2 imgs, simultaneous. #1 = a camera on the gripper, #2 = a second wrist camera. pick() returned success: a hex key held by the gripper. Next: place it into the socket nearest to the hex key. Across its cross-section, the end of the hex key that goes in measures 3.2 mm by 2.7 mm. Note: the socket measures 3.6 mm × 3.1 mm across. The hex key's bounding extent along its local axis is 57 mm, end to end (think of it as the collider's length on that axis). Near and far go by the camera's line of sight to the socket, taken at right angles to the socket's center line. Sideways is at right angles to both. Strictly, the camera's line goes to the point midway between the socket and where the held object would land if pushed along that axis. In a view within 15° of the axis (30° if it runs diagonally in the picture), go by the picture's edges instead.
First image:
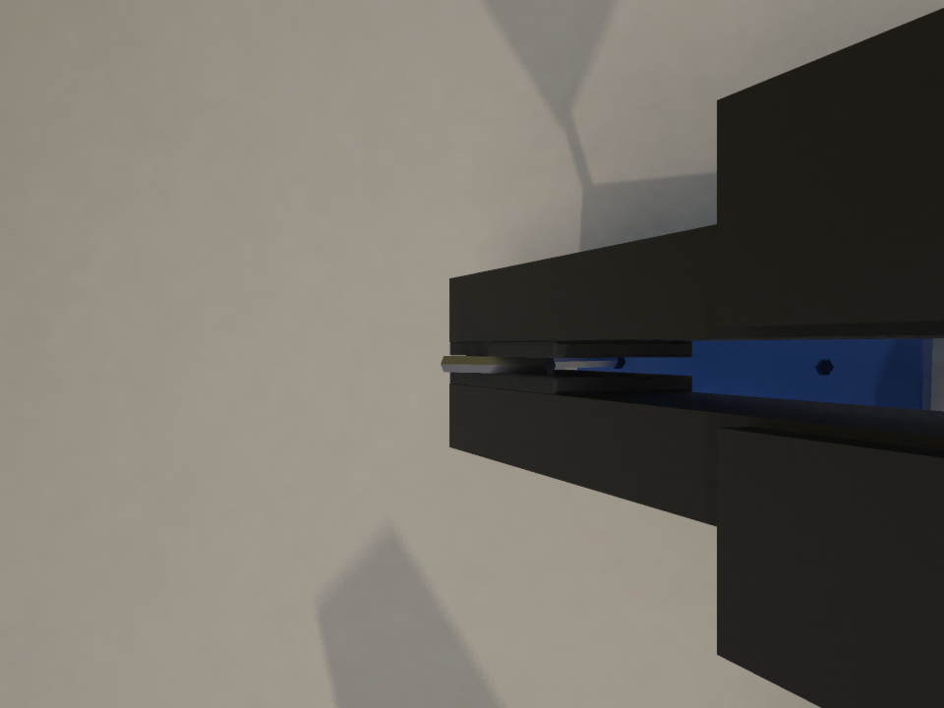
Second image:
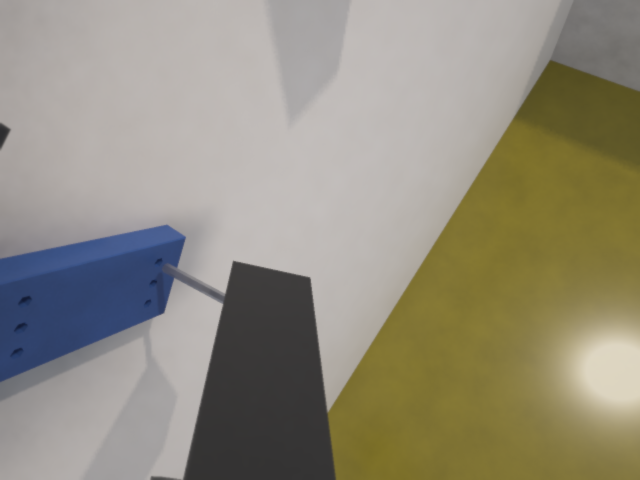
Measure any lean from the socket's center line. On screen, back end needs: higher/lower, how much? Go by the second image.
Lower, 5°
